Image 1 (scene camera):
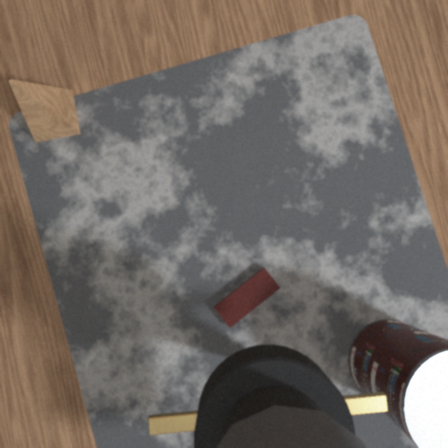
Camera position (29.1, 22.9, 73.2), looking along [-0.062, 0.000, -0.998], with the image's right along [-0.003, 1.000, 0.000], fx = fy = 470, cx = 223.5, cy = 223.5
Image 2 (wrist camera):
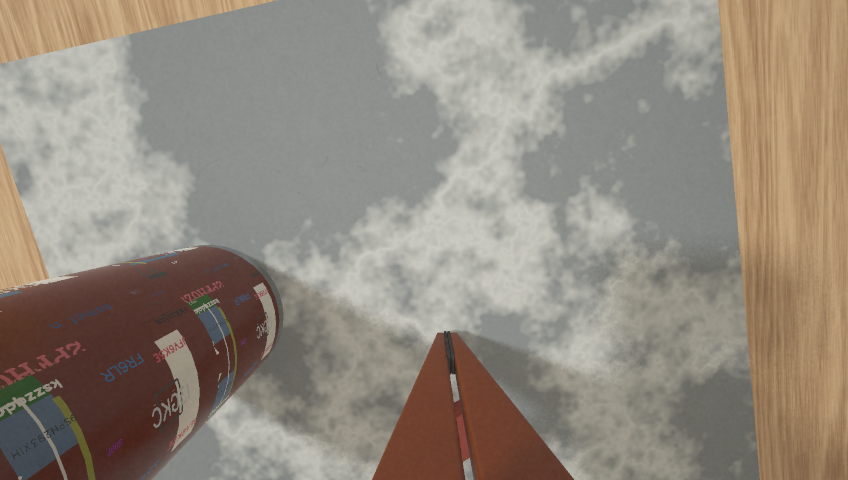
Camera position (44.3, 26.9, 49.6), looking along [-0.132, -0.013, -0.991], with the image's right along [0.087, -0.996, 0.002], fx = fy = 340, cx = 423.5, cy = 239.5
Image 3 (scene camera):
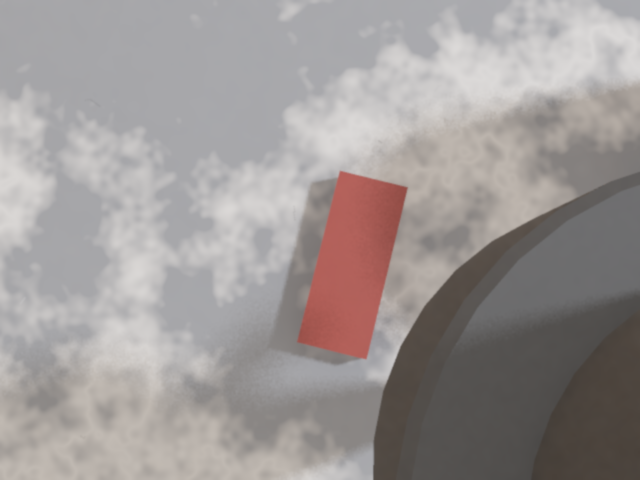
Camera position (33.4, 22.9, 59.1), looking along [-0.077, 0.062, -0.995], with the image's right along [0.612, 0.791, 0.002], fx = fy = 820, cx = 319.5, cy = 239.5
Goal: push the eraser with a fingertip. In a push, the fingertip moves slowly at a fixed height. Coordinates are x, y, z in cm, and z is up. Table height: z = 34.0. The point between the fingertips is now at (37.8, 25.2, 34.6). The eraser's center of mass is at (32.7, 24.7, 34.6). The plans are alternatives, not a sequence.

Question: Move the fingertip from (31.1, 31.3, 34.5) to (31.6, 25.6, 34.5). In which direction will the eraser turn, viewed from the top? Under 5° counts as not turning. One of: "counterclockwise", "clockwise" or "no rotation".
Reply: counterclockwise

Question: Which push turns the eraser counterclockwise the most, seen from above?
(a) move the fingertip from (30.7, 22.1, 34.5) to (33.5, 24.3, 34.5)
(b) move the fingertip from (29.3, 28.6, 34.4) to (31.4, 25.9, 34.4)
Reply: (a)

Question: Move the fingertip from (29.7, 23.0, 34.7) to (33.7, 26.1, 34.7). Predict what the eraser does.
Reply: It slides, and turns clockwise by about 50° (seen from above).

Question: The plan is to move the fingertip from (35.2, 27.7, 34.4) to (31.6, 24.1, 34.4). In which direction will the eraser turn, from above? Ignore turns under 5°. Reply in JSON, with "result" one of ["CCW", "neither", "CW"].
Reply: {"result": "CCW"}

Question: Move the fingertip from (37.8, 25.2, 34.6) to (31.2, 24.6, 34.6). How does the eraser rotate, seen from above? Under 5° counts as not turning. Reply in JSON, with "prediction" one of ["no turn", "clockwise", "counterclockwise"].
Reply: {"prediction": "clockwise"}

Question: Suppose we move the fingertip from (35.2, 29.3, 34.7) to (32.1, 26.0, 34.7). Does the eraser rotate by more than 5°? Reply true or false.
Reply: true
